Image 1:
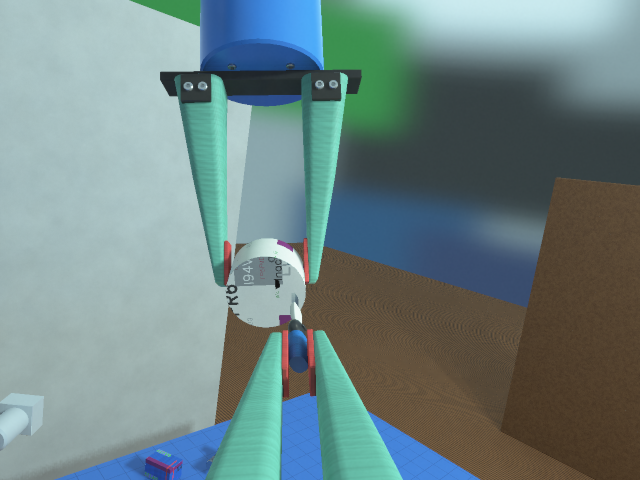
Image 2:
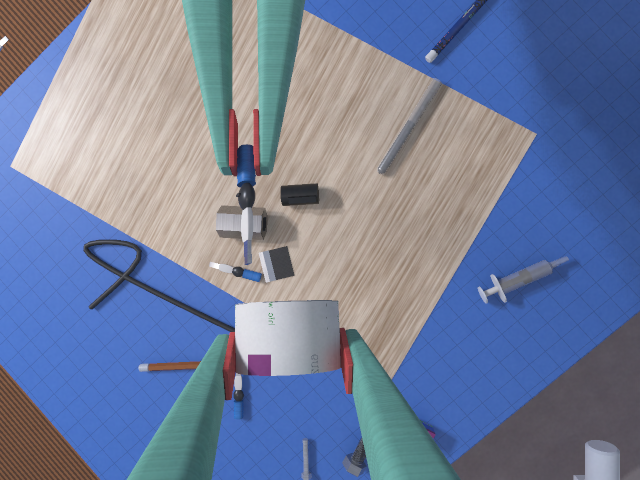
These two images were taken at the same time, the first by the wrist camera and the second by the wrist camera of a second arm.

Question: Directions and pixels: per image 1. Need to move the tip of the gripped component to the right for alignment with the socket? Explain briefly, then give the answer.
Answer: Tip at (295, 295), socket at (277, 284)
Gap along the axis ≈ 15.8 mm
Pushed straight in, it lands at (294, 281)
Its miss has a component of 17.2 px to the right
Scale that way ≈ 1.9 px/mm
Offset = 17.2 / 1.9 = 9.1 mm
Answer: No
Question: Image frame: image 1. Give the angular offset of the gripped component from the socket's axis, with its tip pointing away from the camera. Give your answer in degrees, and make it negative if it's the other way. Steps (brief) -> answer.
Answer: Tip at (295, 295)
50 mm back along its center line: (298, 363)
If it were straight, that would be at (296, 356)
The difference has a component of 7.0 px further from the camera
At about 2.12 px/mm, that's 7.0 / 2.12 = 3.3 mm
Its tail end leans asin(3.3 / 50) = 4° that way, so its tip points nearer to the camera
Answer: -4
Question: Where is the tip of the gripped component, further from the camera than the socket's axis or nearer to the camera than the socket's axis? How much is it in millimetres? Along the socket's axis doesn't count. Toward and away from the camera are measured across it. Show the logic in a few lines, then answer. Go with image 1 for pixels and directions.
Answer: Image 1: tip at (295, 295), socket at (277, 284)
Image 2: tip at (247, 264), socket at (271, 303)
Let g be the gap along the axis, d the offset away from image 1's camera, and s the offset to the right in image 1
s ≈ 9.1 mm
In image 1 it looks 5.4 mm out along the axis: 0.45 g + 0.89 d - 0.04 s = 5.4
In image 2 it looks 15.8 mm out along the axis: 1.0 g - 0.04 d = 15.8
Solving: g = 15.7 mm, d = -1.5 mm
Answer: Nearer, 1.5 mm
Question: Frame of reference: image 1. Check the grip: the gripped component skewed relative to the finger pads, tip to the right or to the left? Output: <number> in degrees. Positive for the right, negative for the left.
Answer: -1
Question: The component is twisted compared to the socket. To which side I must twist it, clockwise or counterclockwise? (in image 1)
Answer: Clockwise
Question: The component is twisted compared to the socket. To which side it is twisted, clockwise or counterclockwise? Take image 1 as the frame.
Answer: Counterclockwise
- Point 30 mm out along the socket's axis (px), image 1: (275, 313)
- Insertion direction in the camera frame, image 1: [-0.06, -0.36, 0.93]
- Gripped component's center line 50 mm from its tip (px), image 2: (245, 149)
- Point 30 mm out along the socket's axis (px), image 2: (270, 229)
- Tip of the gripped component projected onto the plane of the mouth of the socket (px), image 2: (248, 303)
